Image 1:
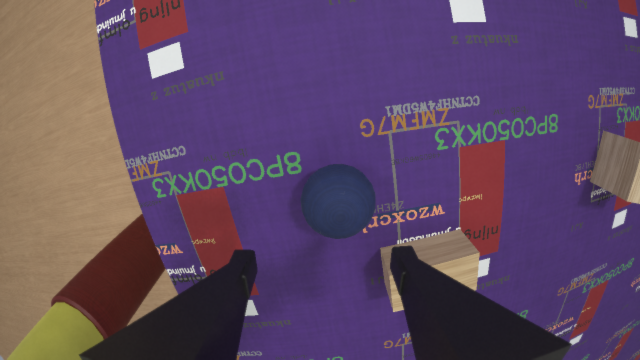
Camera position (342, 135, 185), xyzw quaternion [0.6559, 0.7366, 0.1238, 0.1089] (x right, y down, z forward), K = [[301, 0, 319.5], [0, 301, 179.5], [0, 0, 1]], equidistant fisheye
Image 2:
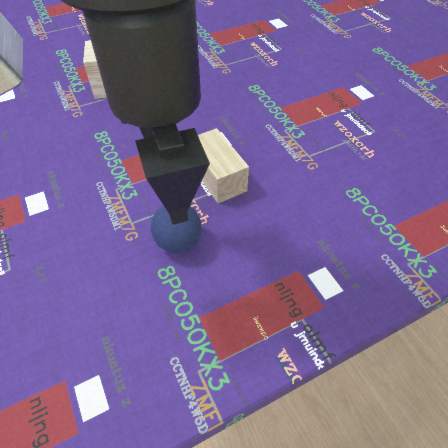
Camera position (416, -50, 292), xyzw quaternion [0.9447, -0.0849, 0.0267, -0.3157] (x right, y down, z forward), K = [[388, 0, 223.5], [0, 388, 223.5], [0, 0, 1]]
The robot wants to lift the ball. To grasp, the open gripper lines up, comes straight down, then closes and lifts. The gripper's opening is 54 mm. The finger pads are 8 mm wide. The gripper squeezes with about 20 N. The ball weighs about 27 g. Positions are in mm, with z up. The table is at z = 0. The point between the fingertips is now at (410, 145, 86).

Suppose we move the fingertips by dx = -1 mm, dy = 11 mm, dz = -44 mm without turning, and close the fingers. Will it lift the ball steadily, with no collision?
No.

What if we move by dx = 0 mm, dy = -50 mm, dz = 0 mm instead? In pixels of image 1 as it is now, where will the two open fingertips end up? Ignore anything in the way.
(147, 242) and (264, 246)

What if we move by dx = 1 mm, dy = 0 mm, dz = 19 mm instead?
(247, 293) and (400, 290)
